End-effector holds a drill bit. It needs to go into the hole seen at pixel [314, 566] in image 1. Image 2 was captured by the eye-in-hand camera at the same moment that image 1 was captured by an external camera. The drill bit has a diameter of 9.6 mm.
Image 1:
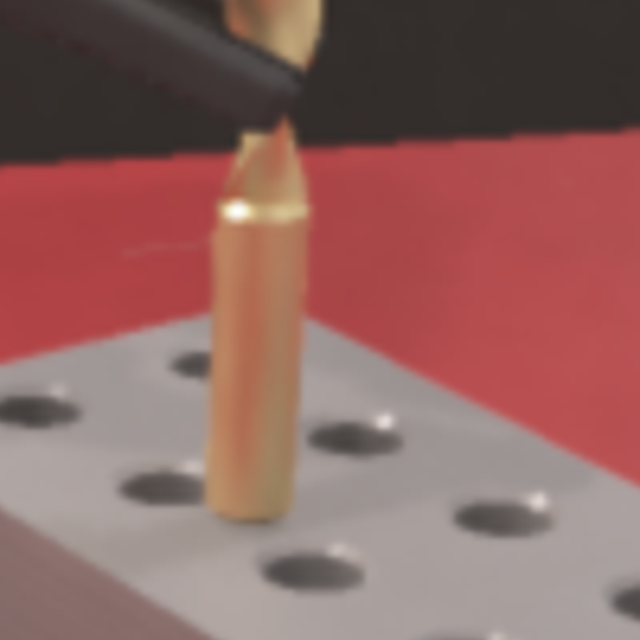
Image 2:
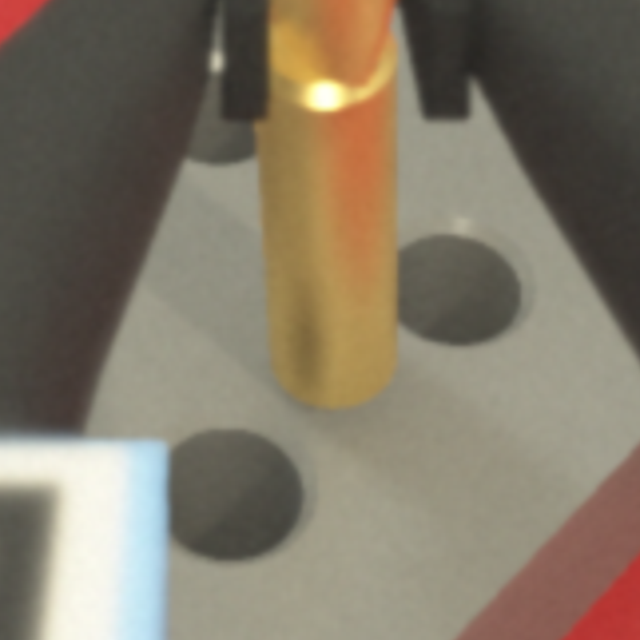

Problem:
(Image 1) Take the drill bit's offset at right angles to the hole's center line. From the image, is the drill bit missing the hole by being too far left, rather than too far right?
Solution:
Yes
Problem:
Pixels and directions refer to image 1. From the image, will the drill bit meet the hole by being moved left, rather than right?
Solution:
No
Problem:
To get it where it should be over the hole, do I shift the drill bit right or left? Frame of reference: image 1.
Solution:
right
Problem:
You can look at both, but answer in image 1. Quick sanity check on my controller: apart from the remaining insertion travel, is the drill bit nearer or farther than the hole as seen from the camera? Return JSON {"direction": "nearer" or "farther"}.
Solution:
{"direction": "farther"}
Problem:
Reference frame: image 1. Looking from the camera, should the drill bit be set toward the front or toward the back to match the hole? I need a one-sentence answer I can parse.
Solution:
It should be set toward the front.
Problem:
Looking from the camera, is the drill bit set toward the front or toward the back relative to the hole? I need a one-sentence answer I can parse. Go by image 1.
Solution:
It is set toward the back.
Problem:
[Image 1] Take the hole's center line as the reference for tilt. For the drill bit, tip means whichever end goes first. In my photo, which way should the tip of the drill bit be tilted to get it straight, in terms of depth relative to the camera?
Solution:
Away from the camera
